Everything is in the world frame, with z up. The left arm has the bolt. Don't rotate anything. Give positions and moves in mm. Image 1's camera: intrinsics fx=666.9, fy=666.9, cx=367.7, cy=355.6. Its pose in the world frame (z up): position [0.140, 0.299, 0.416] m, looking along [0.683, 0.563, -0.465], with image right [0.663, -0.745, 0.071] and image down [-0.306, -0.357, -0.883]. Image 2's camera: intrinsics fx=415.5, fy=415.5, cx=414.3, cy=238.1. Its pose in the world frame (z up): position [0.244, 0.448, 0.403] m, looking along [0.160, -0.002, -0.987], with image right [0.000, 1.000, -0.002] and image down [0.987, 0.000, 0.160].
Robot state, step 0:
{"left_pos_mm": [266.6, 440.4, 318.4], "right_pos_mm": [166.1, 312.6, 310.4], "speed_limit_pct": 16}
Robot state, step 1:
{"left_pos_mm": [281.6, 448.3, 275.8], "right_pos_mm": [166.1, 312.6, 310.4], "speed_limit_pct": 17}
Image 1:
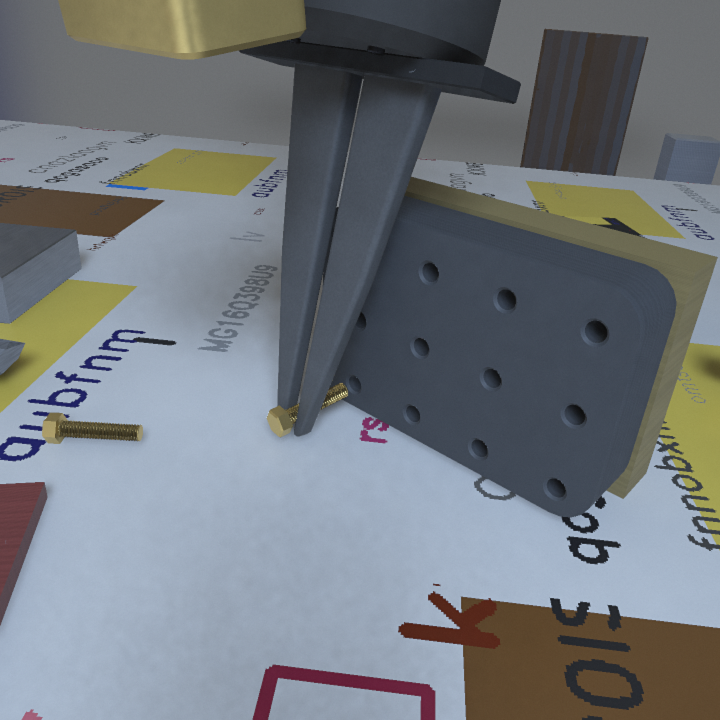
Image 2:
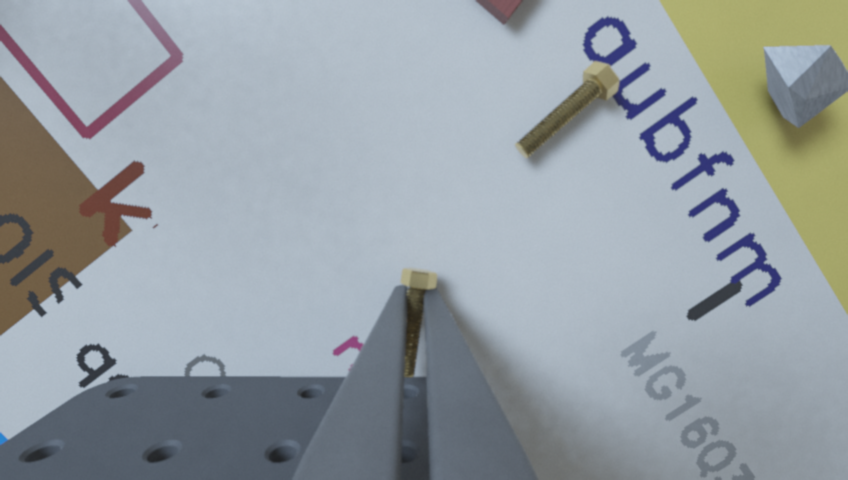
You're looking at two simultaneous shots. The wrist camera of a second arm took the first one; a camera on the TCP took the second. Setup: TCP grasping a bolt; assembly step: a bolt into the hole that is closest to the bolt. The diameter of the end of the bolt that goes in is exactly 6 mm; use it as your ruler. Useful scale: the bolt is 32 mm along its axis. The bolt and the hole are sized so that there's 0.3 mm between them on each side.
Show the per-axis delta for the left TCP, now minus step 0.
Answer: [15.0, 7.9, -42.6]
